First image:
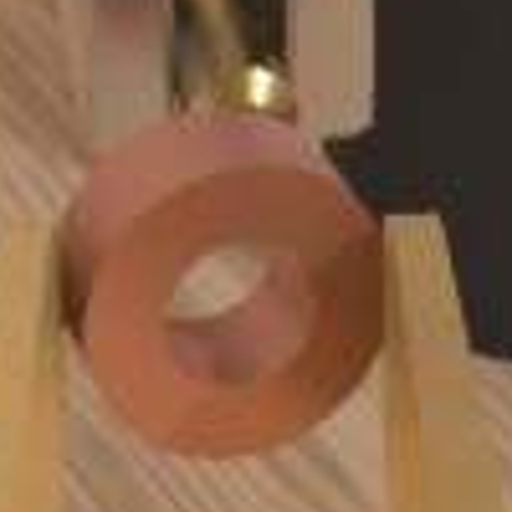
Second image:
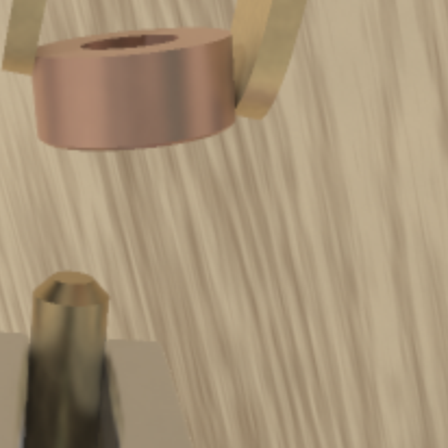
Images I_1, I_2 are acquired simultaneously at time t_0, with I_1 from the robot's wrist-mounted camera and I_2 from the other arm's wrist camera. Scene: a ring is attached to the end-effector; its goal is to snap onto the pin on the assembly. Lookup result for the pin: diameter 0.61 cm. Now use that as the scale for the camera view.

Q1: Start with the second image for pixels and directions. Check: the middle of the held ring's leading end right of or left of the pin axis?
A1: right
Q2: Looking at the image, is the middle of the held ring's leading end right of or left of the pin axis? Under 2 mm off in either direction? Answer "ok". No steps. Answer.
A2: right
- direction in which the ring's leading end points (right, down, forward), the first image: [-0.30, -0.27, 0.91]
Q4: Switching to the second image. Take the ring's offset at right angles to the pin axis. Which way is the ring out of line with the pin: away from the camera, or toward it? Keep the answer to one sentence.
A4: It is out of line away from the camera.
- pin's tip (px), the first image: (246, 131)
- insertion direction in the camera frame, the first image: [-0.15, -0.29, 0.95]
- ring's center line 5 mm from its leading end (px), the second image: (131, 64)
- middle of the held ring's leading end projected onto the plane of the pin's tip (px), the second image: (123, 278)
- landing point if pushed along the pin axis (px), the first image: (171, 145)
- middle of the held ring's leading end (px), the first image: (200, 250)
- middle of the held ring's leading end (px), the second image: (135, 130)
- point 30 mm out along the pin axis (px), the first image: (351, 432)
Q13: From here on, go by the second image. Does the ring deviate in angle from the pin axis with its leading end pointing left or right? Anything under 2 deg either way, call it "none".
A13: right
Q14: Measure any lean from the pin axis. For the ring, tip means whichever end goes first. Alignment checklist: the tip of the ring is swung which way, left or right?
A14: right
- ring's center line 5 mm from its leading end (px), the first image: (231, 297)
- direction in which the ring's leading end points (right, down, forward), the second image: [0.10, 0.95, 0.30]
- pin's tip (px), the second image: (72, 277)
